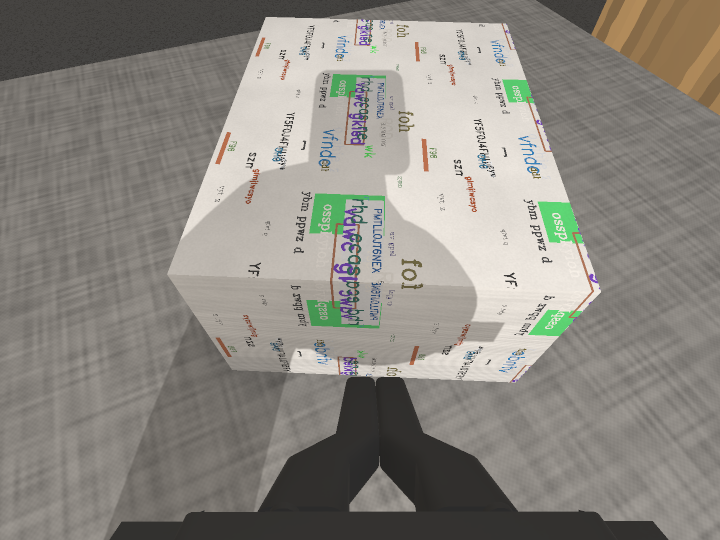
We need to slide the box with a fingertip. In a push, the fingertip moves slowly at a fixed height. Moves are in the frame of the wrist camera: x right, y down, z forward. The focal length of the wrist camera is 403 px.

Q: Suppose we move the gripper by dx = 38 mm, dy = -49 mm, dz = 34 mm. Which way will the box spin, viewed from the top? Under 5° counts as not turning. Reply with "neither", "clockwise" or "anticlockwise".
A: anticlockwise

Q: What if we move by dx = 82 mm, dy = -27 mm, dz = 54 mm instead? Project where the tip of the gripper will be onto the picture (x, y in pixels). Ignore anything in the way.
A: (559, 294)

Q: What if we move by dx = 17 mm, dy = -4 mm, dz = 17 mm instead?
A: (423, 369)
